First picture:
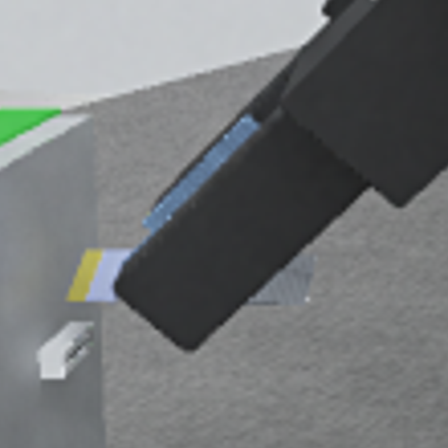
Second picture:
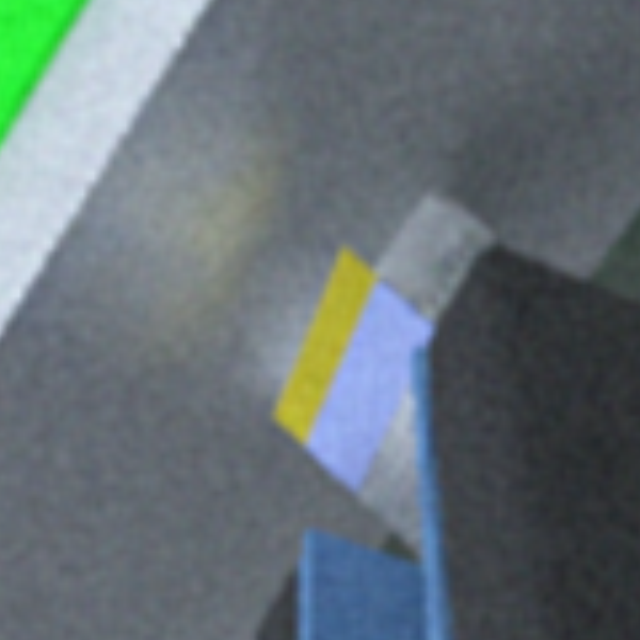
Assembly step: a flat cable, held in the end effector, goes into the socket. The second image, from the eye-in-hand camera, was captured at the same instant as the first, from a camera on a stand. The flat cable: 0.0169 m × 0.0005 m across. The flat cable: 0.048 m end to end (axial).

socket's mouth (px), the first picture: (79, 350)
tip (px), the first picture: (76, 275)
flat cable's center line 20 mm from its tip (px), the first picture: (172, 277)
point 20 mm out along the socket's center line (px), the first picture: (173, 354)
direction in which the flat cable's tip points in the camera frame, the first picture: [-0.95, -0.04, 0.31]
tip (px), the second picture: (308, 334)
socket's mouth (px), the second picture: (406, 337)
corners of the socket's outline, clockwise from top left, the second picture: (463, 254), (470, 255), (351, 417), (344, 416)
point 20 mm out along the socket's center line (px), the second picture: (571, 488)
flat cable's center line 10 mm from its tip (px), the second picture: (395, 413)
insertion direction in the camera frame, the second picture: [-0.66, -0.66, 0.36]
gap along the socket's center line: 0.3 mm
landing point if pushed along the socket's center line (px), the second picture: (305, 332)
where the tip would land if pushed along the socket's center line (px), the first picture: (74, 275)
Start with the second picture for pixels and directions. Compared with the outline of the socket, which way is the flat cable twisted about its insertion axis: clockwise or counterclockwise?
It's twisted counterclockwise.
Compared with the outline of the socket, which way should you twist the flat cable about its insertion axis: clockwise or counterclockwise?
Twist it clockwise.
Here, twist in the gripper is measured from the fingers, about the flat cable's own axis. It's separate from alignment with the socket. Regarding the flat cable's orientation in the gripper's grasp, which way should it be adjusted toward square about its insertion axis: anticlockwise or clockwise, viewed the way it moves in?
Clockwise
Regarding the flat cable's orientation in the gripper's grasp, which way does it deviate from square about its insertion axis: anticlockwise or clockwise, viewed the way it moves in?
Anticlockwise
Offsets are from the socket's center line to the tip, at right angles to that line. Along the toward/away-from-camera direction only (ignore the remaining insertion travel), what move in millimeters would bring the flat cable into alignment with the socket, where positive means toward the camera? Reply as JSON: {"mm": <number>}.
{"mm": -15.3}
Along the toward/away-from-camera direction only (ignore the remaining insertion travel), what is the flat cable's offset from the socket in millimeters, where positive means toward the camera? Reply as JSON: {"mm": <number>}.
{"mm": 15.3}
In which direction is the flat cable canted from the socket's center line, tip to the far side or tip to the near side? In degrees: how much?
1 degree to the far side
